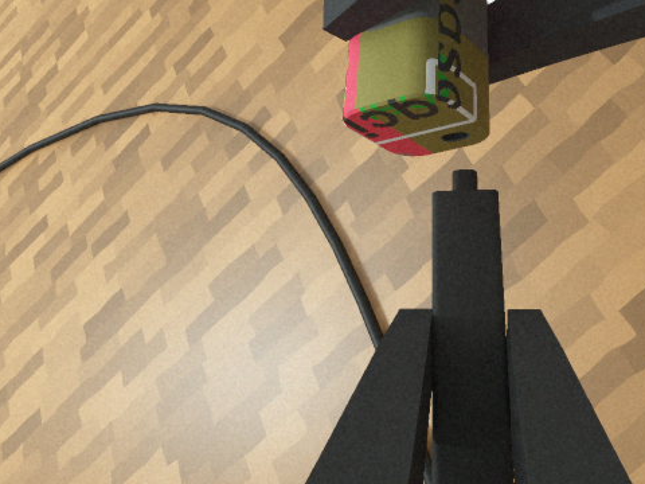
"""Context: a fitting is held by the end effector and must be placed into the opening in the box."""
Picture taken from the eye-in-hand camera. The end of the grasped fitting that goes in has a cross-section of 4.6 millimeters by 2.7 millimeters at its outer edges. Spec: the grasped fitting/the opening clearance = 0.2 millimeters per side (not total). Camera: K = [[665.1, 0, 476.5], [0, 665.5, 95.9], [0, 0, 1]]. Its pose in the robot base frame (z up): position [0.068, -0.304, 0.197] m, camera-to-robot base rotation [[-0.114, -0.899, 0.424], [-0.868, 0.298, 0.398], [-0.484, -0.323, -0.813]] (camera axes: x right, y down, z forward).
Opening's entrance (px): (455, 137)
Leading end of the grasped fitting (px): (464, 172)
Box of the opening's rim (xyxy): [442, 132, 468, 141]
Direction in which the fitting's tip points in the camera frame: [-0.03, -0.86, 0.51]
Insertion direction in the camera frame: [-0.01, -0.89, 0.45]
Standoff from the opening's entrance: 5 mm
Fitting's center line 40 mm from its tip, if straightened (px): (465, 415)
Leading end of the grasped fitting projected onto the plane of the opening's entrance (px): (464, 146)

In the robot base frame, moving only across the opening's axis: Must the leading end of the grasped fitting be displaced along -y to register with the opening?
Yes

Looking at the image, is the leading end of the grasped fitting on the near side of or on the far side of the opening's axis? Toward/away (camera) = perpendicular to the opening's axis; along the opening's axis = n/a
Far side

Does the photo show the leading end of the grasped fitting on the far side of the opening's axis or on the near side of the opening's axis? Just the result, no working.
Far side

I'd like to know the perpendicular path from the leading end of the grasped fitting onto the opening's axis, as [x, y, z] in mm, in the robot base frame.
[0.3, -0.8, 4.6]

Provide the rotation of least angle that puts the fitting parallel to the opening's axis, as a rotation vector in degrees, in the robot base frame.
[0, -3, -3]

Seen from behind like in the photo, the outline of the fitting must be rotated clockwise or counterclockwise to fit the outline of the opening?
counterclockwise

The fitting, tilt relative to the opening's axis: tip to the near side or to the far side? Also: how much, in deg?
Far side, 4°

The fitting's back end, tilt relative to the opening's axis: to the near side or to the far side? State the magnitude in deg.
Near side, 4°

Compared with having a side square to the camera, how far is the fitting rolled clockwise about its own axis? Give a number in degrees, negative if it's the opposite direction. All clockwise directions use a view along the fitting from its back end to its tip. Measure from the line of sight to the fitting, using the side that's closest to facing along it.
0

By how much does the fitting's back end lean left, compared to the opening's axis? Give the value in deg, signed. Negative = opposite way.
-1
